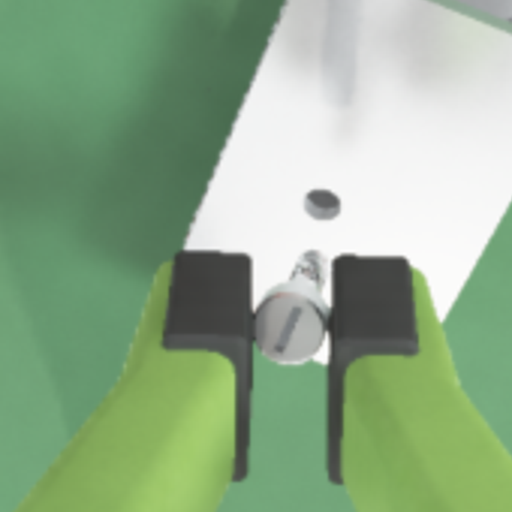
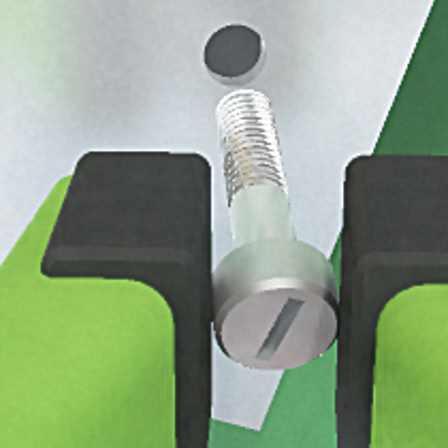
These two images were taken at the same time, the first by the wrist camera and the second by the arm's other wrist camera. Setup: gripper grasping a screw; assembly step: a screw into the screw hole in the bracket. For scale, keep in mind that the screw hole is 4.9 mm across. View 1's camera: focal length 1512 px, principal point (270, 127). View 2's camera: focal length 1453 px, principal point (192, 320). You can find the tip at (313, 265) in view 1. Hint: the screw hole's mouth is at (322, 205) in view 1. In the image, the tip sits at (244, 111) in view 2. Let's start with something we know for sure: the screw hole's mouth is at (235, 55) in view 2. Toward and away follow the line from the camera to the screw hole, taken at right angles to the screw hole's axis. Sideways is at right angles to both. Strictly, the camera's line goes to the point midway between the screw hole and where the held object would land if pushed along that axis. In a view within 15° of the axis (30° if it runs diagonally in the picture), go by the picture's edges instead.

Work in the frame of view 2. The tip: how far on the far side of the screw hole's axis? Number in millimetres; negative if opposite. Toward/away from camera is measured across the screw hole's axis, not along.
0.2
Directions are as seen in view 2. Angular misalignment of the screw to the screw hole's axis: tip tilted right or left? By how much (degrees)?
Right, 8°
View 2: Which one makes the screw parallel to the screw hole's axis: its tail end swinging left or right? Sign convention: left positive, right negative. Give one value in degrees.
-8
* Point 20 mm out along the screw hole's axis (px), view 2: (269, 134)
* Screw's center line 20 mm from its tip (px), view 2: (276, 312)
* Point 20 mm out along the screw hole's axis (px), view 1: (296, 308)
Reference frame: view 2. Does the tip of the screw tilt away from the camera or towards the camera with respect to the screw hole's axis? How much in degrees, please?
Towards, 18°
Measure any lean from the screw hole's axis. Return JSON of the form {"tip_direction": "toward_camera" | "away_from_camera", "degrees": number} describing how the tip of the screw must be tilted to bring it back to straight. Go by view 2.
{"tip_direction": "away_from_camera", "degrees": 18}
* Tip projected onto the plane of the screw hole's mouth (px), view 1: (328, 201)
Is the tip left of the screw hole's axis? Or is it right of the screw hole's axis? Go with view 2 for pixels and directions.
Left
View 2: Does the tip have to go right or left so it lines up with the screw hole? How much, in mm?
Right, 1.0 mm
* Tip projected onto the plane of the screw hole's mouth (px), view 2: (224, 63)
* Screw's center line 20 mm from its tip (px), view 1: (290, 324)
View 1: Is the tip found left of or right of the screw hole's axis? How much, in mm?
Right, 0.7 mm
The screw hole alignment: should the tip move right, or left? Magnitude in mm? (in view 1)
Left, 0.7 mm
